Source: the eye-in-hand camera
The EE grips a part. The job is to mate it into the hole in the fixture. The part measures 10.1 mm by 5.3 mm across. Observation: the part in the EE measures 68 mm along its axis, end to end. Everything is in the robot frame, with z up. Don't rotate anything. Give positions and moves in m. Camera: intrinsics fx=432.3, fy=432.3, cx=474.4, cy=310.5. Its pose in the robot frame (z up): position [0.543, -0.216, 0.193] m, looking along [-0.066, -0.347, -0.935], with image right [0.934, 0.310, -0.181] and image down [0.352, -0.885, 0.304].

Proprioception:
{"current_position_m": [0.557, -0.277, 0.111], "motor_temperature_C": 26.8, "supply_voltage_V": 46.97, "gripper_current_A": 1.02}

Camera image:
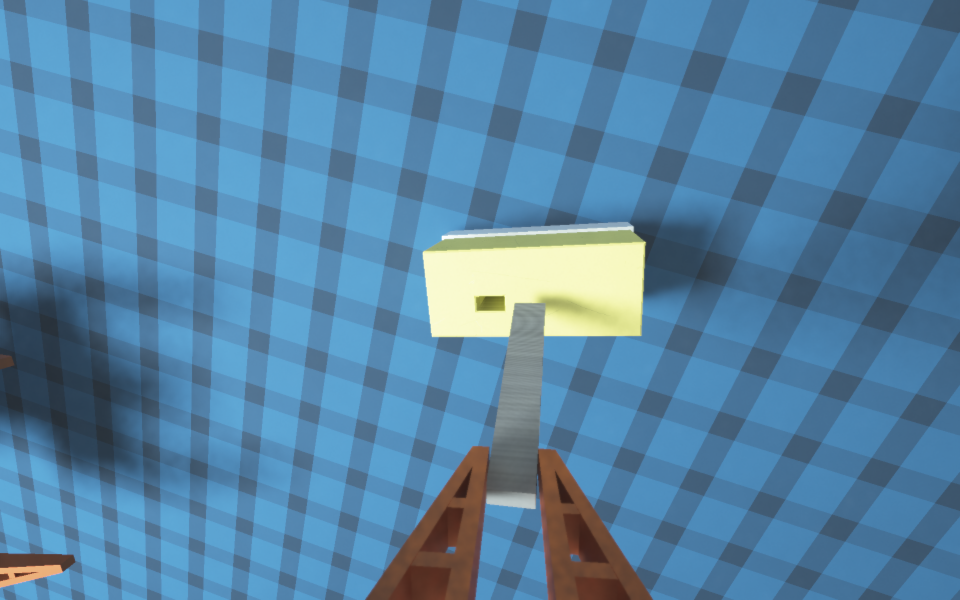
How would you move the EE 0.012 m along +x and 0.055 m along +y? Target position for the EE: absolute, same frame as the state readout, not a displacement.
[0.569, -0.222, 0.111]

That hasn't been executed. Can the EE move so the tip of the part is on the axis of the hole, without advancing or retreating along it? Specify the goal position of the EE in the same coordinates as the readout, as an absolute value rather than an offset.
[0.544, -0.283, 0.111]
